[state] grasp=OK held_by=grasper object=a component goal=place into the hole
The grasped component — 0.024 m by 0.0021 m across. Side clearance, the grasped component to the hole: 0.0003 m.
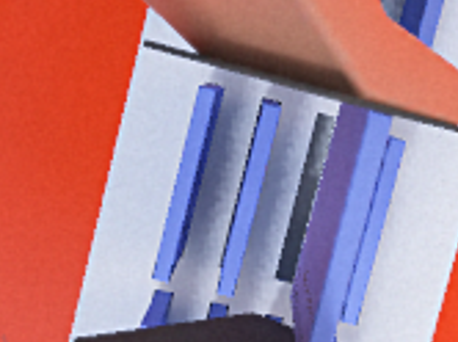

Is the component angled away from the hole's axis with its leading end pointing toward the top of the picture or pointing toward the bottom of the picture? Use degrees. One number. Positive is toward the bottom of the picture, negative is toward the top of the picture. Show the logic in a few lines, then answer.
Leading end at [324, 200]
30 mm back along its center line: [344, 243]
If it were straight, that would be at [345, 241]
The difference has a component of 1.9 px toward the bottom of the picture
At about 11.18 px/mm, that's 1.9 / 11.18 = 0.2 mm
Its back end leans asin(0.2 / 30) = 0° that way
Answer: 0
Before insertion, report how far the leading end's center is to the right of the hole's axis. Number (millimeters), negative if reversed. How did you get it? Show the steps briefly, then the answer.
Leading end at [324, 200], hole at [304, 198]
Gap along the axis ≈ 24.6 mm
Pushed straight in, it lands at [313, 179]
Its miss has a component of 8.6 px right
Scale that way ≈ 7.11 px/mm
Offset = 8.6 / 7.11 = 1.2 mm
Answer: 1.2
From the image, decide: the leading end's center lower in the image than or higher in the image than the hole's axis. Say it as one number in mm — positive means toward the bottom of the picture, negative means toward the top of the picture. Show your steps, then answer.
Leading end at [324, 200], hole at [304, 198]
Gap along the axis ≈ 24.6 mm
Pushed straight in, it lands at [313, 179]
Its miss has a component of 18.9 px toward the top of the picture
Scale that way ≈ 7.02 px/mm
Offset = 18.9 / 7.02 = 2.7 mm
Answer: -2.7
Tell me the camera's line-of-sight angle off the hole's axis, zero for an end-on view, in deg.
7
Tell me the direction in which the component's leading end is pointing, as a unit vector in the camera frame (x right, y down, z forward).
[-0.18, -0.16, 0.97]
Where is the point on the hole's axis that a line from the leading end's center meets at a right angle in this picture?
[314, 223]
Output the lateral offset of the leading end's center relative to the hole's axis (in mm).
3.0
